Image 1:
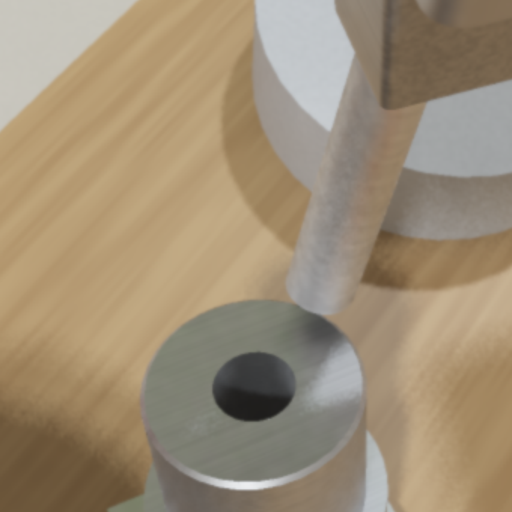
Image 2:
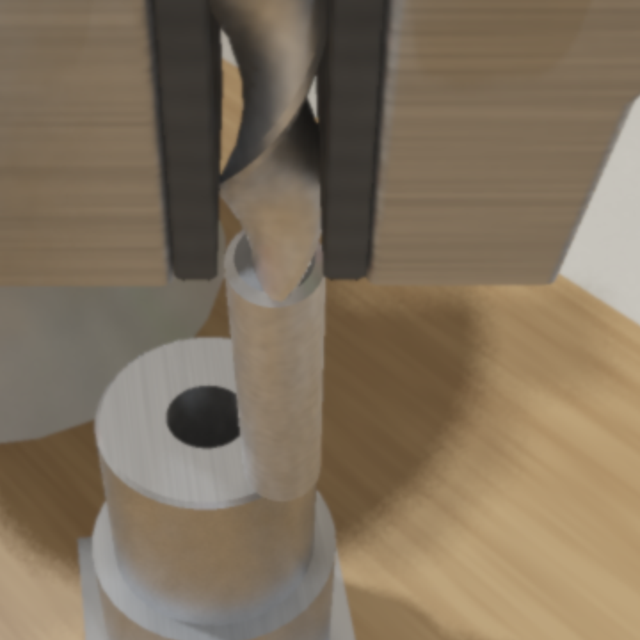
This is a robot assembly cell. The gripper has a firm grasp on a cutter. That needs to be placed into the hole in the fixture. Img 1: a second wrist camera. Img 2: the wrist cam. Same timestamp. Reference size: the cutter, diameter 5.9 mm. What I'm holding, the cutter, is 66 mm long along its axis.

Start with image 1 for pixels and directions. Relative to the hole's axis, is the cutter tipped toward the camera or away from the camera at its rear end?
away

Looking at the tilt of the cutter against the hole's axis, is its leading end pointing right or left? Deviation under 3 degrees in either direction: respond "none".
left

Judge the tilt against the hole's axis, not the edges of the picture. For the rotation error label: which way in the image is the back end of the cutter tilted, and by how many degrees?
Right, 14°

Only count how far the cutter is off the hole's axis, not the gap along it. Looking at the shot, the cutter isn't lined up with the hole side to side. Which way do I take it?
Left

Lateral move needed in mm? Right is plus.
-5.9 mm

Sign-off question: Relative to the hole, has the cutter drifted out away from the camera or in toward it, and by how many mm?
Out away from the camera, 7.4 mm

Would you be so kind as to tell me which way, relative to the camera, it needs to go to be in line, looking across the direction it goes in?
Toward the camera
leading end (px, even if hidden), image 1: (319, 291)
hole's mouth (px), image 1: (254, 386)
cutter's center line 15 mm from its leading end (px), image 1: (361, 166)
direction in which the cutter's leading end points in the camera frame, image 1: [-0.29, 0.65, 0.70]
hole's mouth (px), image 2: (207, 416)
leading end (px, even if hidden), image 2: (282, 468)
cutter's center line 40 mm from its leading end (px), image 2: (270, 144)
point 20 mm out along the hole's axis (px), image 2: (196, 229)
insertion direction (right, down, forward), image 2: [-0.01, 0.56, 0.83]
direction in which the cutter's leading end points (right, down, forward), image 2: [0.01, 0.35, 0.94]
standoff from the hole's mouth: 2.3 mm
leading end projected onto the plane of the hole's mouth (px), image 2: (281, 487)
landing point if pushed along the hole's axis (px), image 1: (319, 307)

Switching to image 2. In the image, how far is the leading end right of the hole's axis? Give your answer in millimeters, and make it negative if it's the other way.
5.8
